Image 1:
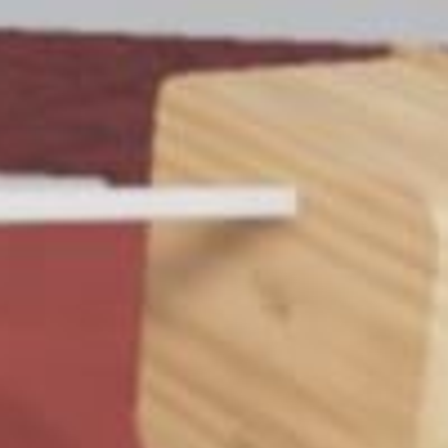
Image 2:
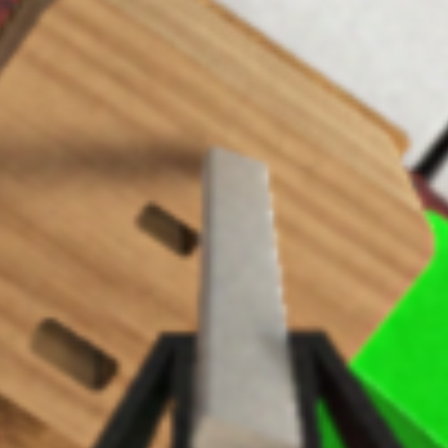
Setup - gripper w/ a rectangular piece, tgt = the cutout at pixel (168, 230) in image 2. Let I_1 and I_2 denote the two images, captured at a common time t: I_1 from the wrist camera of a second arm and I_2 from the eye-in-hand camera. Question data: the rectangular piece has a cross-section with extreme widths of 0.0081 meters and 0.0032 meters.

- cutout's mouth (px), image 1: (269, 298)
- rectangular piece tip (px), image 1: (279, 201)
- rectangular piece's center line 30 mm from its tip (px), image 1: (39, 205)
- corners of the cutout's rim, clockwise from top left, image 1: (251, 269), (291, 294), (288, 328), (248, 303)
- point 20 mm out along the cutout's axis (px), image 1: (121, 317)
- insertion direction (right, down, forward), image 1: [0.91, -0.10, 0.40]
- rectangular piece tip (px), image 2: (234, 165)
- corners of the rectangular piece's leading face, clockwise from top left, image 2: (209, 144), (268, 164), (260, 186), (201, 166)
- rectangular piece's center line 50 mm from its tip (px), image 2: (240, 293)
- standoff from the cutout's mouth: 0.9 mm
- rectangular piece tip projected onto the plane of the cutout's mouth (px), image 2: (234, 163)
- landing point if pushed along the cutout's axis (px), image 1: (285, 200)
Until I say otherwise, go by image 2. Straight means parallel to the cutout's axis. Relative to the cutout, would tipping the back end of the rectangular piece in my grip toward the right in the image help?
Yes
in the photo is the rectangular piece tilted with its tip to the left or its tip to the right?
right
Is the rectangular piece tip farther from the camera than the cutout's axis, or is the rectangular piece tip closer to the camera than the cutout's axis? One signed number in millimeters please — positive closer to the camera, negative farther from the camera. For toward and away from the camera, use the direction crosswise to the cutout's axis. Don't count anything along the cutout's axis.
+8.7
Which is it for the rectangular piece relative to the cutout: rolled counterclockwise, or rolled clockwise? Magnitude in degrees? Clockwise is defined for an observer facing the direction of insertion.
counterclockwise, 17°
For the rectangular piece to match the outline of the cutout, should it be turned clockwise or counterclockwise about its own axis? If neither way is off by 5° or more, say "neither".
clockwise
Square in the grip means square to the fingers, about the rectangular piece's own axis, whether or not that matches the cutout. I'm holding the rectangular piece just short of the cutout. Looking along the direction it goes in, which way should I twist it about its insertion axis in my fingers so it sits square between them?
Counterclockwise
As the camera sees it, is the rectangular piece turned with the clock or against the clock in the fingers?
with
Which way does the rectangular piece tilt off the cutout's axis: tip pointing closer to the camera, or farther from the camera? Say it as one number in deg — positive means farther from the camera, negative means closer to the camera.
+6
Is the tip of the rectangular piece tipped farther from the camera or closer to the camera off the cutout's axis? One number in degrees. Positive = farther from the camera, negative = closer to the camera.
+6
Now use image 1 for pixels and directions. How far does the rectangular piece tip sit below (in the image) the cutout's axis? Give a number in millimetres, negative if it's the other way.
-11.3
